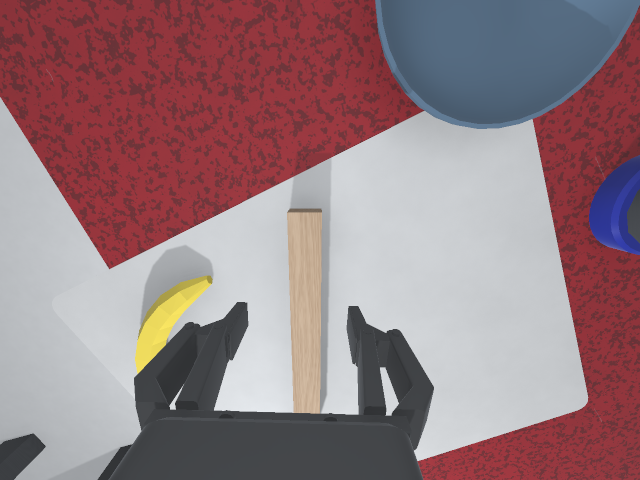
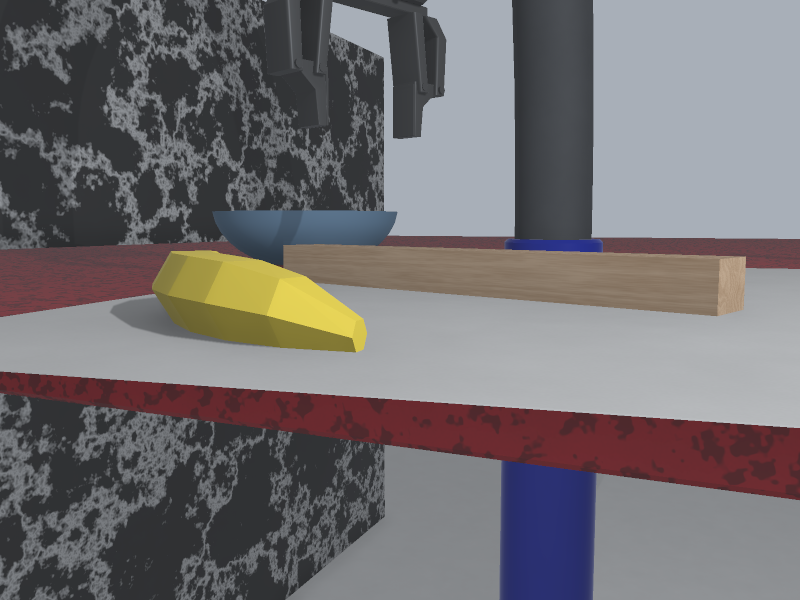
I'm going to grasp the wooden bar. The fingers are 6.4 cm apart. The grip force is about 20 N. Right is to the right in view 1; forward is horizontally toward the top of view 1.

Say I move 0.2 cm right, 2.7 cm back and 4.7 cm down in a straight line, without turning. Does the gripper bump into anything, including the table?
No
